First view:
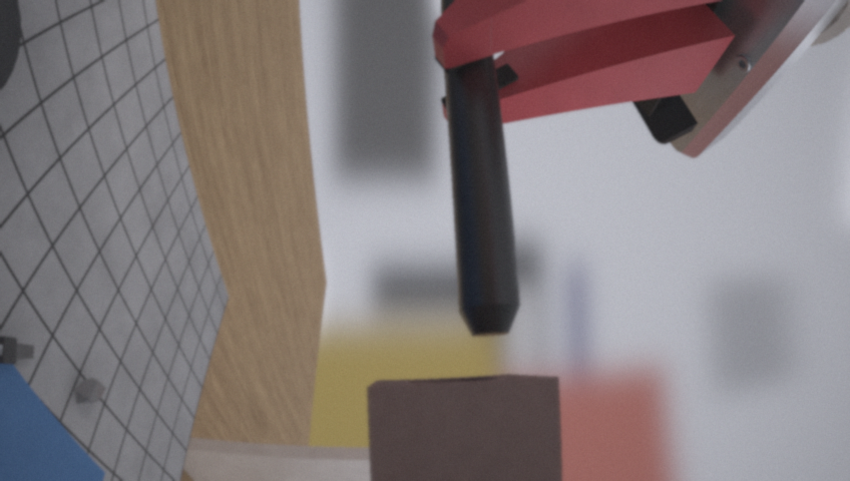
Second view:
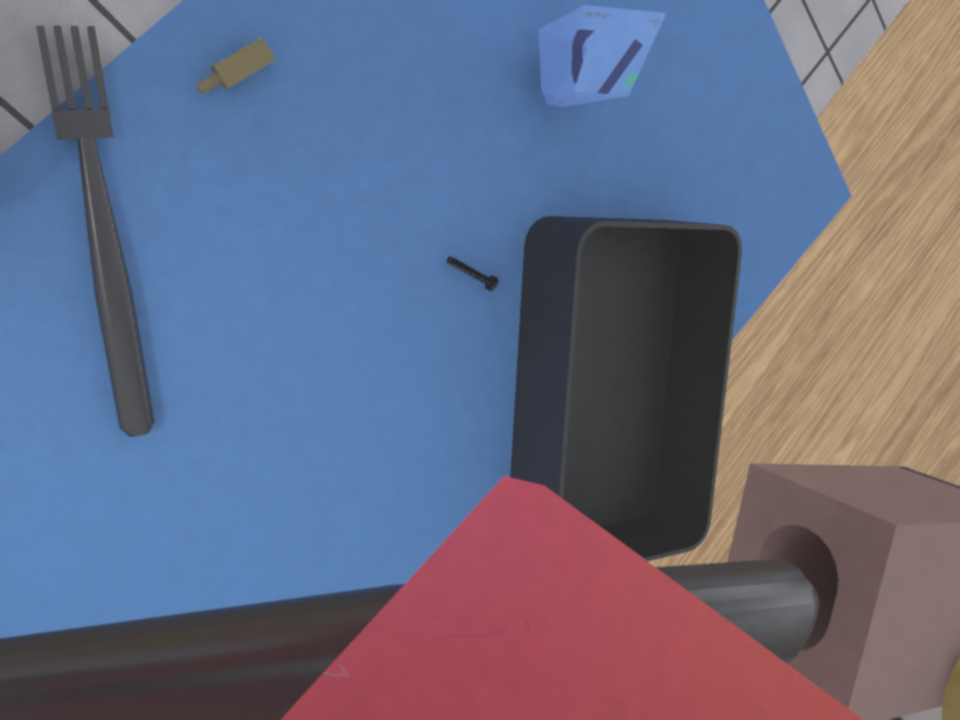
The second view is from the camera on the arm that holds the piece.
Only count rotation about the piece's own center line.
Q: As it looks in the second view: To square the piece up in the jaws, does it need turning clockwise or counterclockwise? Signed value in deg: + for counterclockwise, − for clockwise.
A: -6
